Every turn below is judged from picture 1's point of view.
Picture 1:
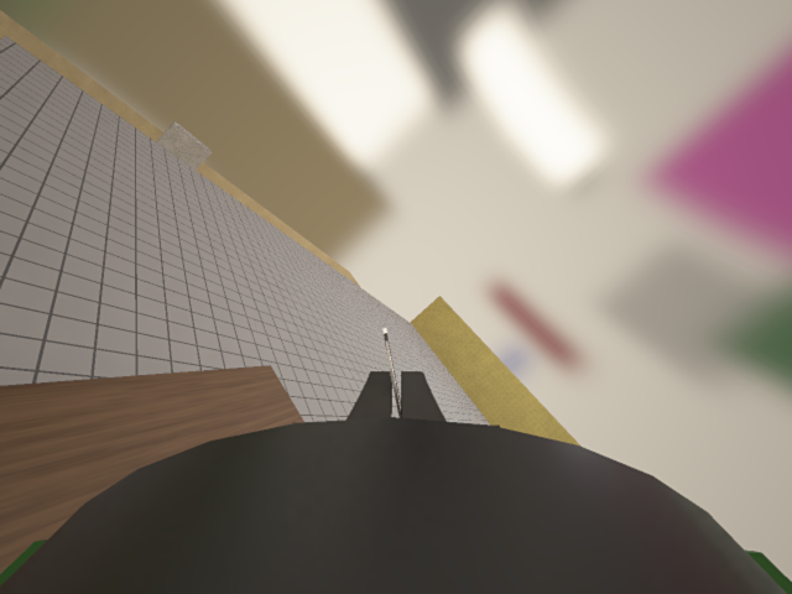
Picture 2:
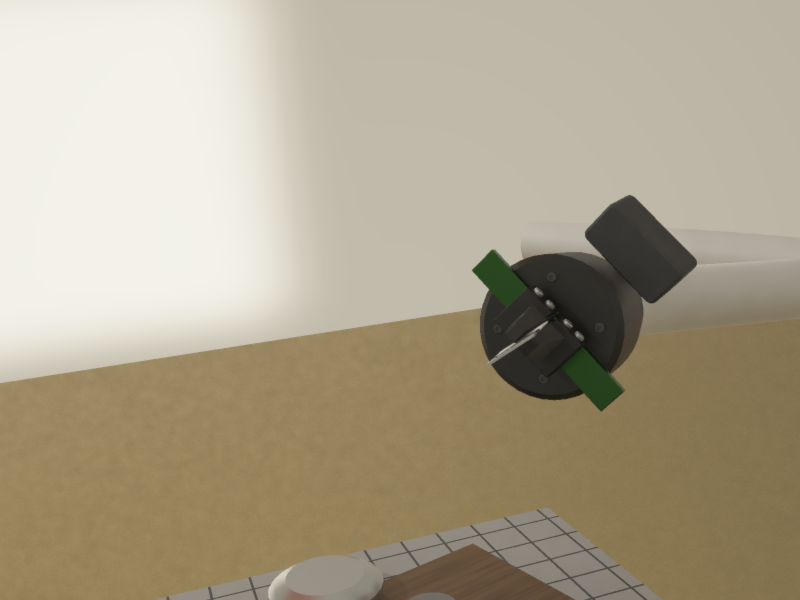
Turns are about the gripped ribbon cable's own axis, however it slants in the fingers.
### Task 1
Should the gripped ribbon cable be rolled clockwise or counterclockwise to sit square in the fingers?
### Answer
clockwise
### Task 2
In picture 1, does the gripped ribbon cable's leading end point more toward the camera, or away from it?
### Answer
away
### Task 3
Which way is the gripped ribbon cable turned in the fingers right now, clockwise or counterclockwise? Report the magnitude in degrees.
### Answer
10 degrees counterclockwise
